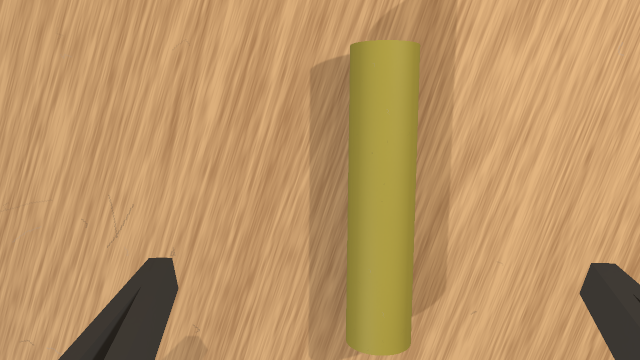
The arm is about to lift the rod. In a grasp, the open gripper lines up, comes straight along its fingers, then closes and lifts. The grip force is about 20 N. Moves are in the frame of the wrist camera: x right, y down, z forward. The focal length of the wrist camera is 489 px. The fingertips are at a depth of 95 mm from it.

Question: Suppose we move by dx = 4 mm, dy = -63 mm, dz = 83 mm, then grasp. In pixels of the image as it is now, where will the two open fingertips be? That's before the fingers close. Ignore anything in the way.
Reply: [253, 57] and [470, 58]

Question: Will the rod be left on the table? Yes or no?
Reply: Yes
